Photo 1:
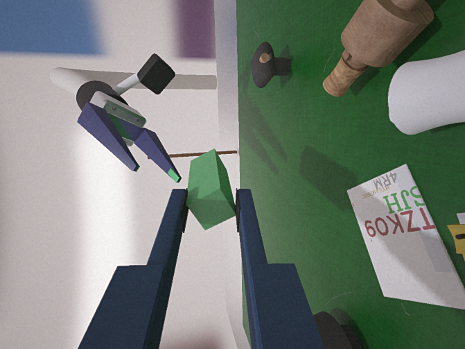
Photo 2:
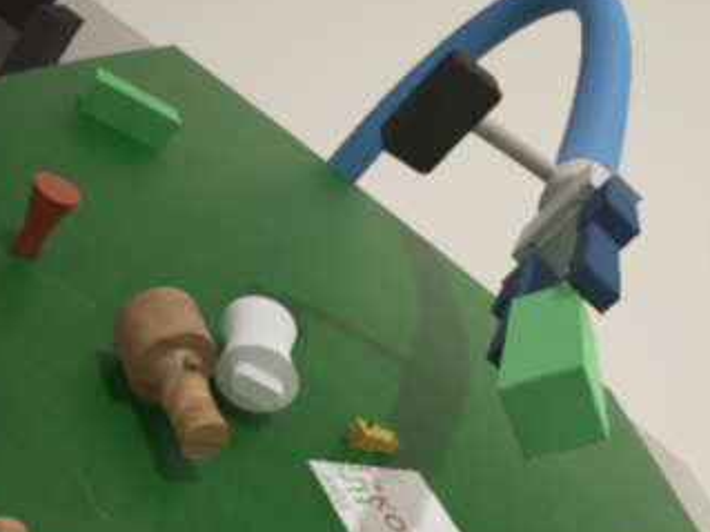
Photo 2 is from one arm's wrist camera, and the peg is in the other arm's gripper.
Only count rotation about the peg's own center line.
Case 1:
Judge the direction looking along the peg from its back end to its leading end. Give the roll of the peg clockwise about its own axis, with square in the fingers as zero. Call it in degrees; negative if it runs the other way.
-28
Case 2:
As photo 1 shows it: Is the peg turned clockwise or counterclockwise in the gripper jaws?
counterclockwise
